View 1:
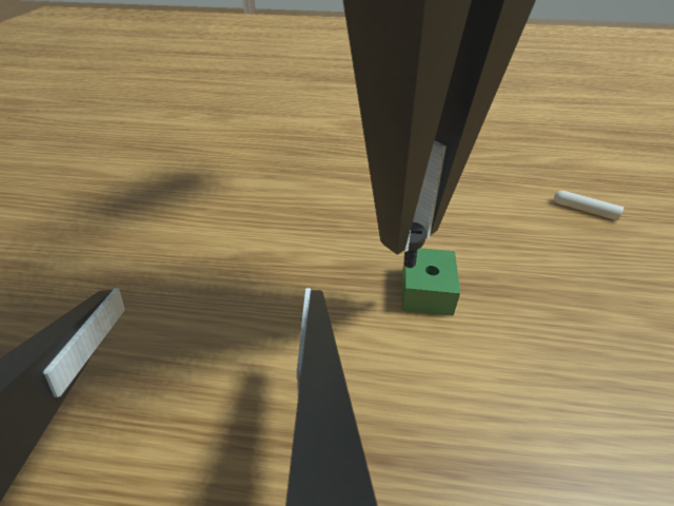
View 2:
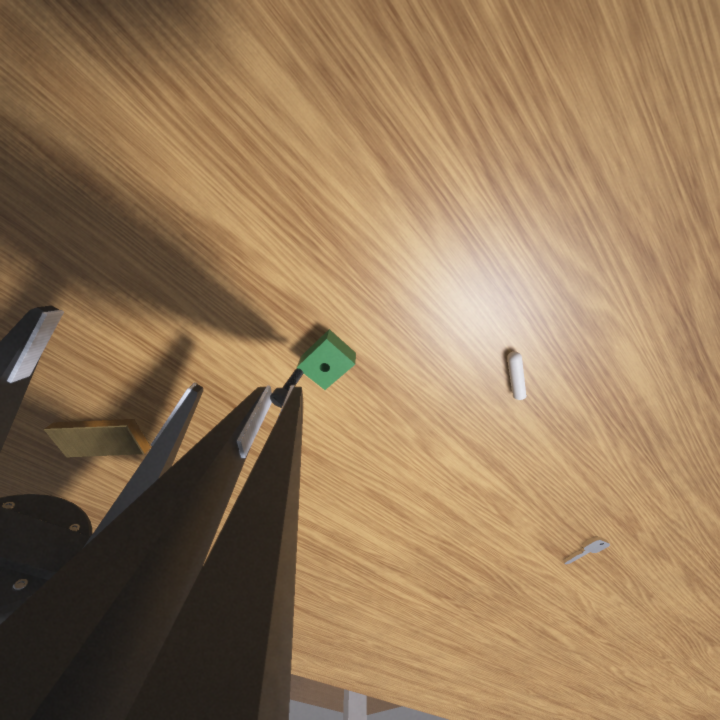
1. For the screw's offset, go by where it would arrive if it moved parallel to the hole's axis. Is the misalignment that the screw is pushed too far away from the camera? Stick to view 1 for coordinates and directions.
No
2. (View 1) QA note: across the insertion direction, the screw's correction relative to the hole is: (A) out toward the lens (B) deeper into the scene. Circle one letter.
B
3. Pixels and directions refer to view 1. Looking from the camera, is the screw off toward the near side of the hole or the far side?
Near side
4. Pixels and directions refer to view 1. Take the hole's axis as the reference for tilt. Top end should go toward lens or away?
away
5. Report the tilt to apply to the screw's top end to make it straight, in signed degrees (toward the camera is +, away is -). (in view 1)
-18°
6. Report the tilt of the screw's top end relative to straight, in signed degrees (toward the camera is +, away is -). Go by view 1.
+18°
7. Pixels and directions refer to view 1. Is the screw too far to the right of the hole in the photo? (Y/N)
N
